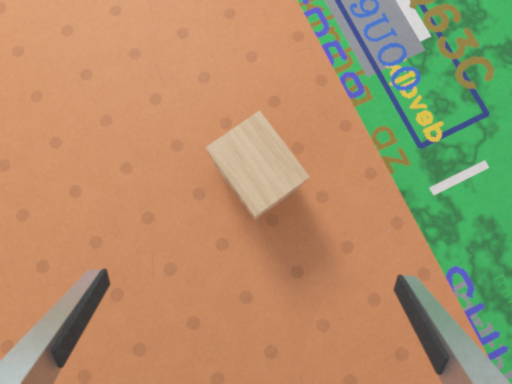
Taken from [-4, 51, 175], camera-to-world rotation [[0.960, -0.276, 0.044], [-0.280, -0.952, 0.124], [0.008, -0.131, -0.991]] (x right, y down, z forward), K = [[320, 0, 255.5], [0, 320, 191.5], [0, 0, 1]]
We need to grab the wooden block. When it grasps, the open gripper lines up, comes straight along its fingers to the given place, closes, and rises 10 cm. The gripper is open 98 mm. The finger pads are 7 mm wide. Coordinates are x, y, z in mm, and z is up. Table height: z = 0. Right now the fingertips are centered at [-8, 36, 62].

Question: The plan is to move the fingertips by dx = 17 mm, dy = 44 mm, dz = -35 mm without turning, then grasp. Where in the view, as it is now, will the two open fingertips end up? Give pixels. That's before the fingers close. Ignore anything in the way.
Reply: [157, 163] and [365, 167]

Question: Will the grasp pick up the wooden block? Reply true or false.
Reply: true
